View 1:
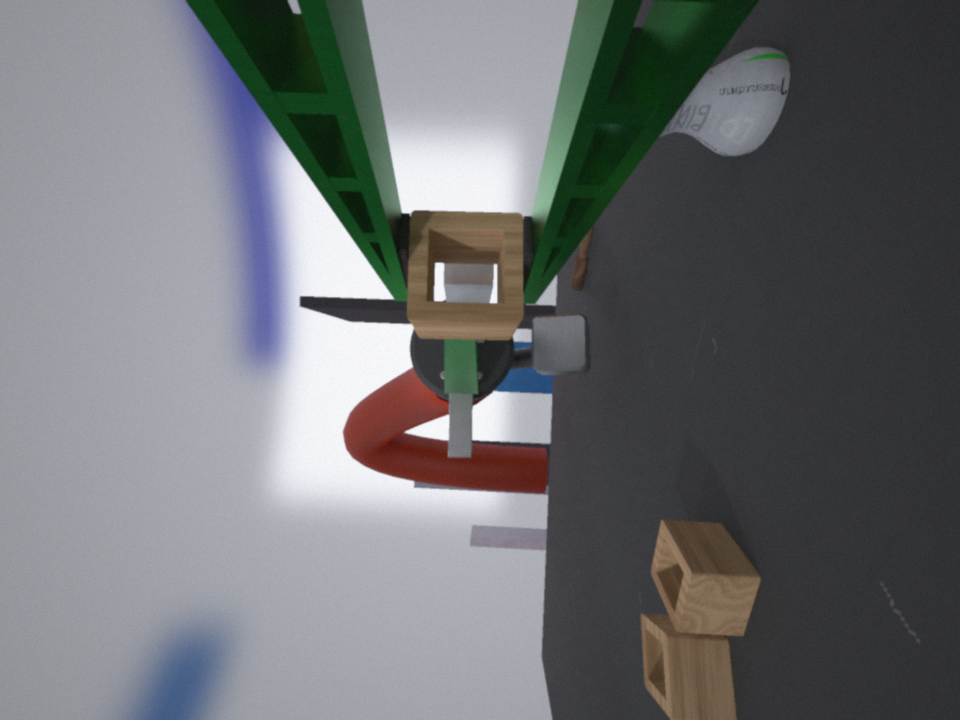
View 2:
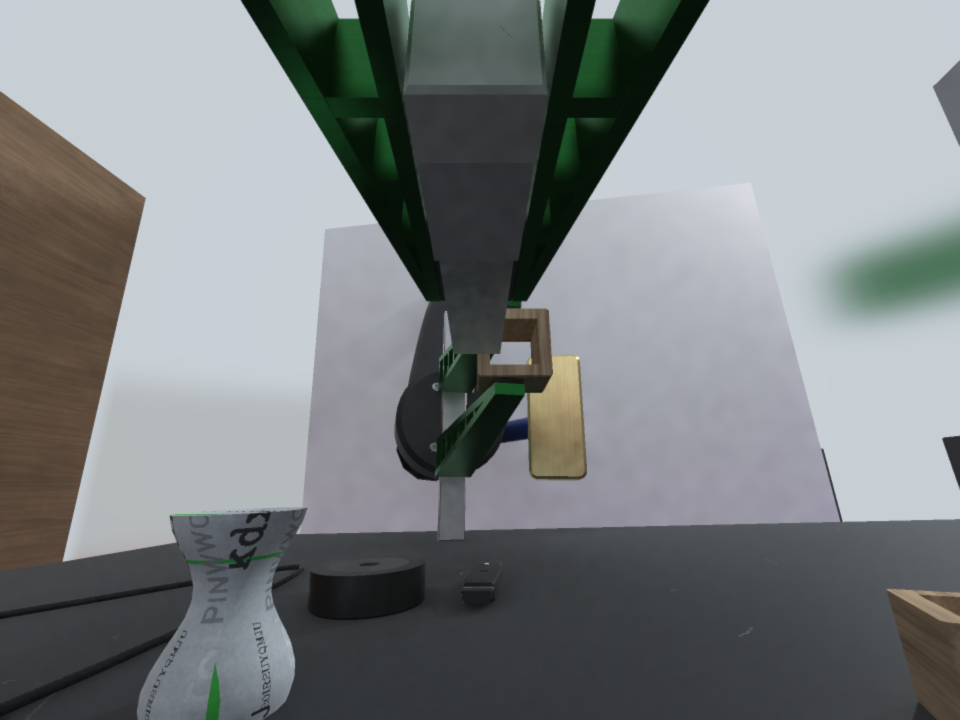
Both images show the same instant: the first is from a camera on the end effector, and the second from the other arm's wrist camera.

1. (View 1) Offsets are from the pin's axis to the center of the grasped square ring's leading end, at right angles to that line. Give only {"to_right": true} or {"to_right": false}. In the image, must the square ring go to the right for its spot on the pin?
{"to_right": true}

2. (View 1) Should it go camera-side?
No.

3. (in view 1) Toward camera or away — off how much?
11.6 mm toward the camera.
